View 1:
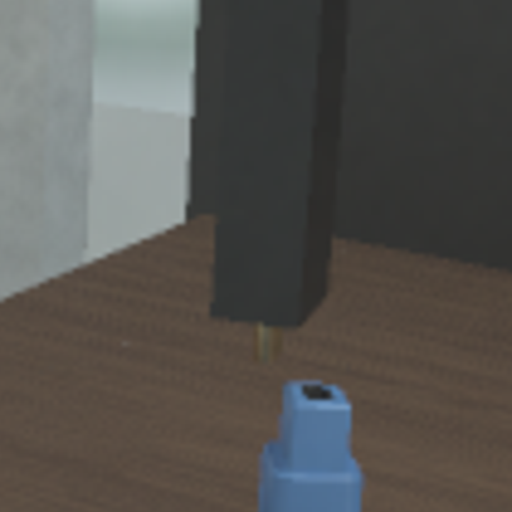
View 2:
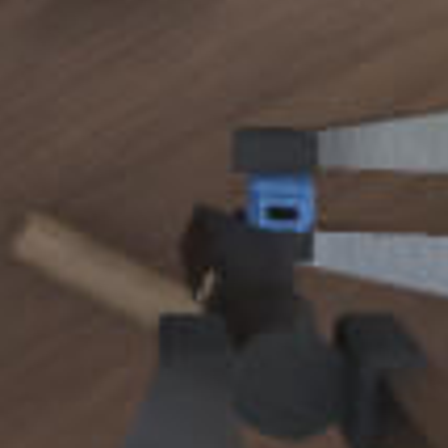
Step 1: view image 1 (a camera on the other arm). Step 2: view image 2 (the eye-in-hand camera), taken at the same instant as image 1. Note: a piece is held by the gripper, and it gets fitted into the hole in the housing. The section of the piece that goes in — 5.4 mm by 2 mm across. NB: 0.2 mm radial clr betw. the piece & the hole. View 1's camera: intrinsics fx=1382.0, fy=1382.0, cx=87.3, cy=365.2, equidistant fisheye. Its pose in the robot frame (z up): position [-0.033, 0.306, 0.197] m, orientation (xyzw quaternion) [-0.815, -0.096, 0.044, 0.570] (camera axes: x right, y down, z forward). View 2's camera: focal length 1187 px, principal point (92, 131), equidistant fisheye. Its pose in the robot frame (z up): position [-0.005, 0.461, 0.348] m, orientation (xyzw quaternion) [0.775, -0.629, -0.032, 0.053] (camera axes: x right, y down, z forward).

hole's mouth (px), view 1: (317, 392)
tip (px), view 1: (267, 356)
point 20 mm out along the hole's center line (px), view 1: (333, 163)
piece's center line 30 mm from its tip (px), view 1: (289, 36)
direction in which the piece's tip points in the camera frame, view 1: [-0.04, 0.95, 0.32]
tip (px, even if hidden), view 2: (220, 232)
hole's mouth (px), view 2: (281, 213)
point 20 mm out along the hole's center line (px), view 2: (285, 237)
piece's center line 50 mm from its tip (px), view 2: (256, 313)
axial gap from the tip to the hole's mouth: 1.0 mm
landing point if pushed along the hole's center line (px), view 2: (220, 230)
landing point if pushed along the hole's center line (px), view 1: (266, 367)
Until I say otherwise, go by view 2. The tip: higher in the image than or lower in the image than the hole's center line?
lower
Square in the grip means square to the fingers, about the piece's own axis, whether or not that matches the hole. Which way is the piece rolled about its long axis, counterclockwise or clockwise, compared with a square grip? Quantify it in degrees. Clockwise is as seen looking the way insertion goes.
Unclear from this view: somewhere between 31° clockwise and 1° counterclockwise. A closer look or another angle would help.
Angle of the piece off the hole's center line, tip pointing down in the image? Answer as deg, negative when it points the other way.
0
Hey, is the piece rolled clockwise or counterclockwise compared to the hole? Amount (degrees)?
Can't tell exactly from this view: probably between 40° clockwise and 9° clockwise. A closer look or another angle would help.
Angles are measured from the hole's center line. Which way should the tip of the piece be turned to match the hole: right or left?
Right
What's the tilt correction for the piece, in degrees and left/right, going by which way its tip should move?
7° right
